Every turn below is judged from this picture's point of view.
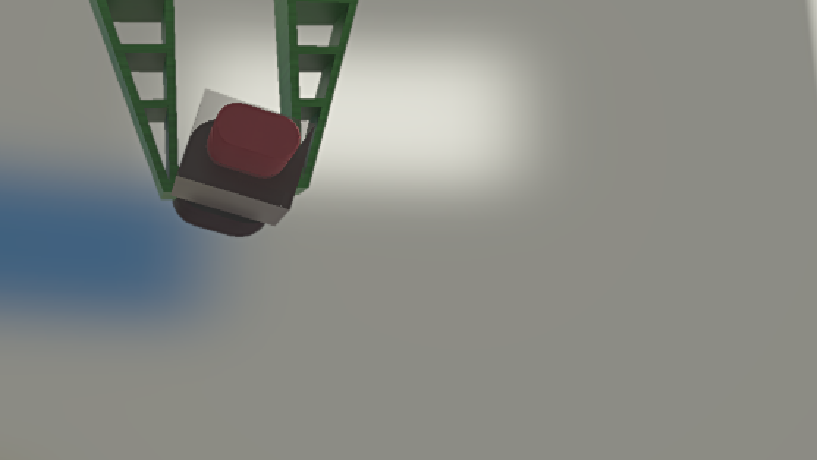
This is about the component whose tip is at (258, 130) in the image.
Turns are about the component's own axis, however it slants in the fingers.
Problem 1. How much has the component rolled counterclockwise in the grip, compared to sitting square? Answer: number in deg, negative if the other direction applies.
-19.3
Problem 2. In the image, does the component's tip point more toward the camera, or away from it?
toward
